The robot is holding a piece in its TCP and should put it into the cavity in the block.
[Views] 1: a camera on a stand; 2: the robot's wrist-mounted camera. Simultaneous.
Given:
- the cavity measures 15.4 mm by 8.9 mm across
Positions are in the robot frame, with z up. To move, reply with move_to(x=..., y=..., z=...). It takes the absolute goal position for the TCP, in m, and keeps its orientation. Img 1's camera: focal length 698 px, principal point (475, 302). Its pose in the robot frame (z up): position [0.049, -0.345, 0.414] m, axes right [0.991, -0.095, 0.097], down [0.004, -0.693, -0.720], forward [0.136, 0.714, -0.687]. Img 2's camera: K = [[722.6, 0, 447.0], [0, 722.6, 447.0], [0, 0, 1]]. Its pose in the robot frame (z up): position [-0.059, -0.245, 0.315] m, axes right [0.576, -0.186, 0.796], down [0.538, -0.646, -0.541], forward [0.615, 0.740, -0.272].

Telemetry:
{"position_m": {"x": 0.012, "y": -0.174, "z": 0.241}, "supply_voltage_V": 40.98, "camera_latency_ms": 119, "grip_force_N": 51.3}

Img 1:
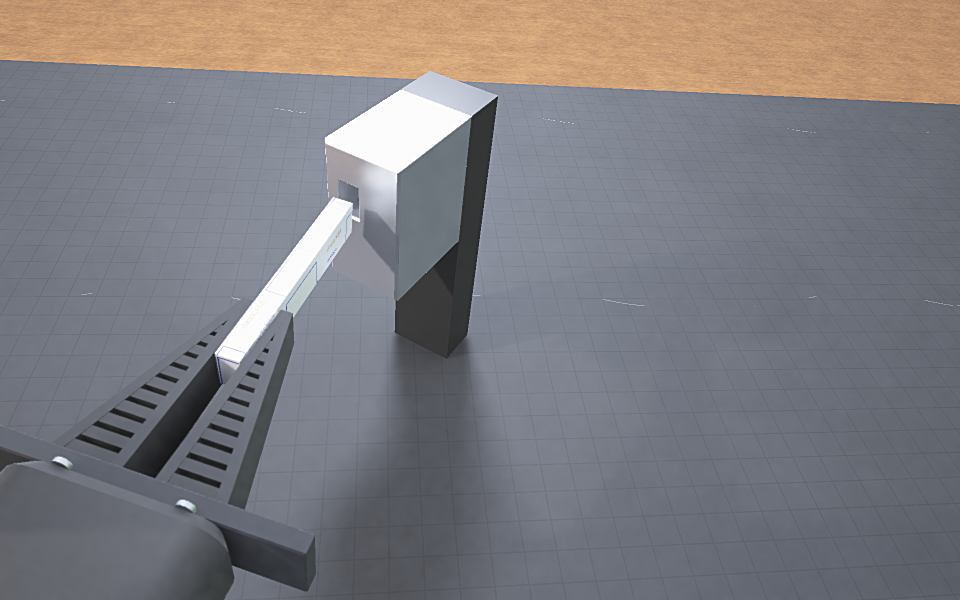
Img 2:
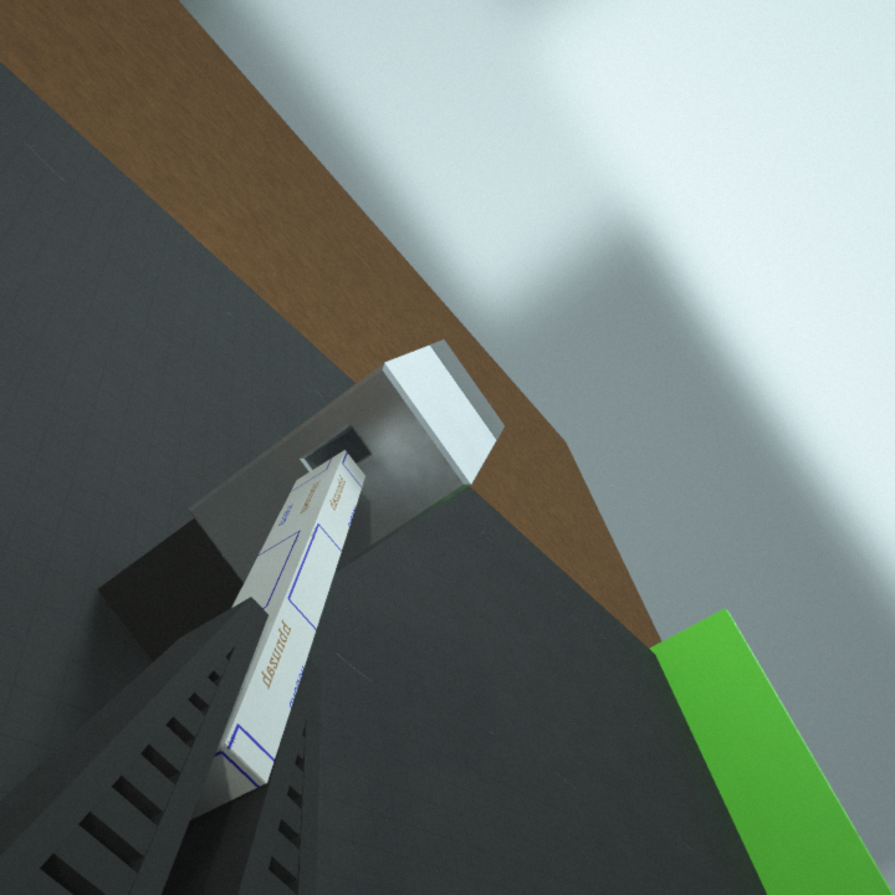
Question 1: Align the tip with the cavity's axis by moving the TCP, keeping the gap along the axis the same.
move_to(x=0.009, y=-0.172, z=0.242)
